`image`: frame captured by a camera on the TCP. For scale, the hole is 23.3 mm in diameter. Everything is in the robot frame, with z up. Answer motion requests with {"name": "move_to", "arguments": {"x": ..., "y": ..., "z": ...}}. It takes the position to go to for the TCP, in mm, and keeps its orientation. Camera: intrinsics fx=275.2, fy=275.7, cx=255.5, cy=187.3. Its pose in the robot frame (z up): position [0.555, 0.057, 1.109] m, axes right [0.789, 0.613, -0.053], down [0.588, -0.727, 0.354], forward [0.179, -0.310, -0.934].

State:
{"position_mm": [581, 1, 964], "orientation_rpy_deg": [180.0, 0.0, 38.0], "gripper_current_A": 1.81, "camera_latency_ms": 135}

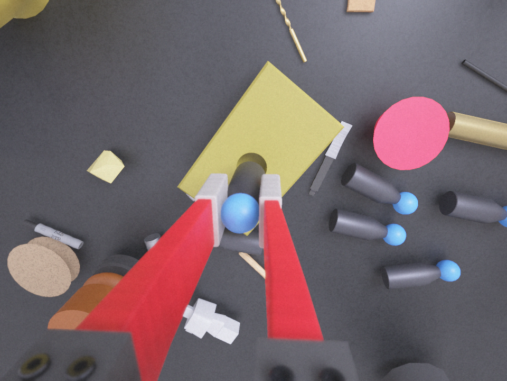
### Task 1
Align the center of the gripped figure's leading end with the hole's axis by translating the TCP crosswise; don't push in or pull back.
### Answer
{"name": "move_to", "arguments": {"x": 581, "y": 1, "z": 964}}
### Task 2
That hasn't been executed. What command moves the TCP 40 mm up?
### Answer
{"name": "move_to", "arguments": {"x": 581, "y": 1, "z": 1004}}
